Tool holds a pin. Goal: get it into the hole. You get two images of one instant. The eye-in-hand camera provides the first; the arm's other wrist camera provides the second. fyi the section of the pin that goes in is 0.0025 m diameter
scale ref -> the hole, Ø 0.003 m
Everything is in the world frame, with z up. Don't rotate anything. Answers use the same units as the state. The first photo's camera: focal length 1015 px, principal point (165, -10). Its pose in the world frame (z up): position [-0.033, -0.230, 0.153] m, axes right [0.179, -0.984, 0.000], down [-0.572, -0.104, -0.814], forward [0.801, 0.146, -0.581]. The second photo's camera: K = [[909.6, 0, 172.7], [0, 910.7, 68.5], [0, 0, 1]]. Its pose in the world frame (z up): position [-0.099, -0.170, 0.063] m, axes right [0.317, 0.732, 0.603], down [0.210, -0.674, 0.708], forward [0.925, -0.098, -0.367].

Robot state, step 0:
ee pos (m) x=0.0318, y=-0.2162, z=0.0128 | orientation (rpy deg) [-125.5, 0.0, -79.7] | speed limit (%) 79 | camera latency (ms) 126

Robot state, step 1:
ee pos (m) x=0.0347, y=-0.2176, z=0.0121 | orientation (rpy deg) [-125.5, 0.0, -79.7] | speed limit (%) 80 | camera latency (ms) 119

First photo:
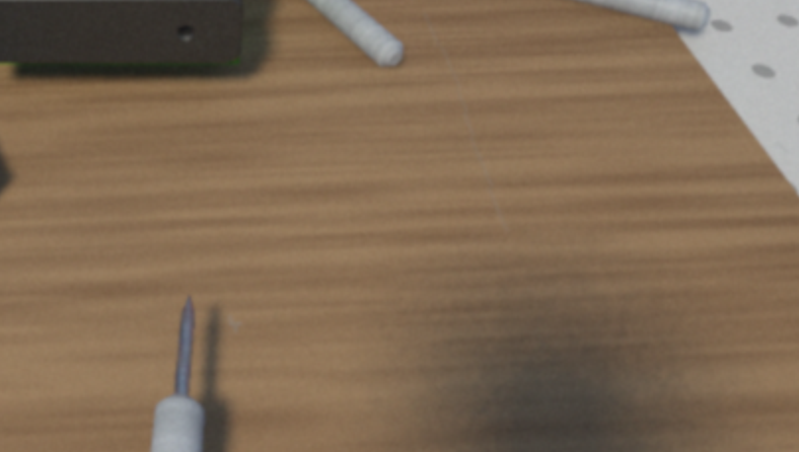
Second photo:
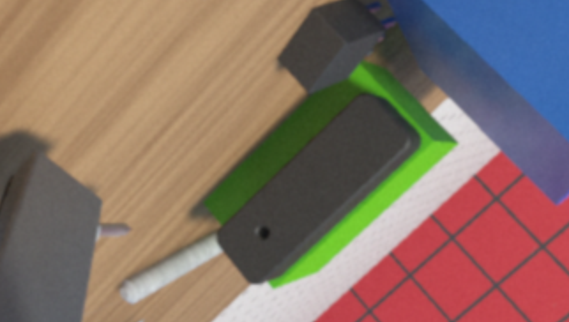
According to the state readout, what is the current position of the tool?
x=0.0347, y=-0.2176, z=0.0121
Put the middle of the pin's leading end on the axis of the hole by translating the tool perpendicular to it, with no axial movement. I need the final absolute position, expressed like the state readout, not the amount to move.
x=0.0347, y=-0.2178, z=0.0188
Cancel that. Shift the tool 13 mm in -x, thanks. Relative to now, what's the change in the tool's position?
x=-0.0130, y=0.0000, z=0.0000
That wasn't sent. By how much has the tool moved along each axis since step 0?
x=0.0029, y=-0.0014, z=-0.0007
